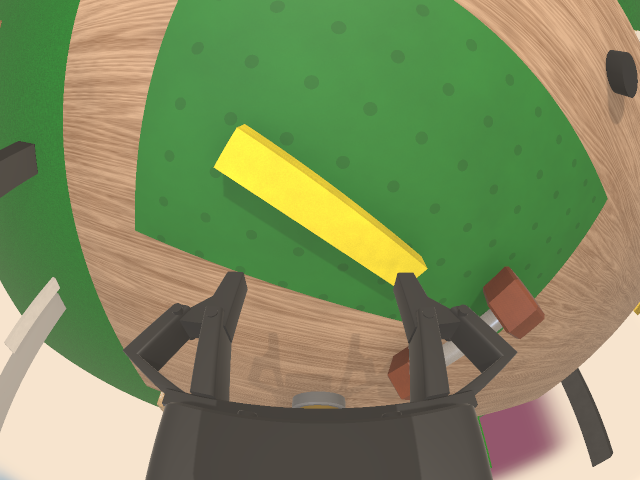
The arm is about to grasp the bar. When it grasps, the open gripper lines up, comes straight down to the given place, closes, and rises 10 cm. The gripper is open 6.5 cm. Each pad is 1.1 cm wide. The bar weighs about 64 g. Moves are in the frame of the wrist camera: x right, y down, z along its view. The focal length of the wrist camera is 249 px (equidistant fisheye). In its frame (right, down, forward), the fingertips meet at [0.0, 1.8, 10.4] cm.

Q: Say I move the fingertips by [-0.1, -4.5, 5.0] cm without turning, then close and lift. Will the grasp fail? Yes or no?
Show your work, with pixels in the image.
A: Open fingertips: [267, 197] and [369, 198]
Their height above the table: 0.8 cm
Way in: a finger hits the bar at [264, 195].
Answer: Yes
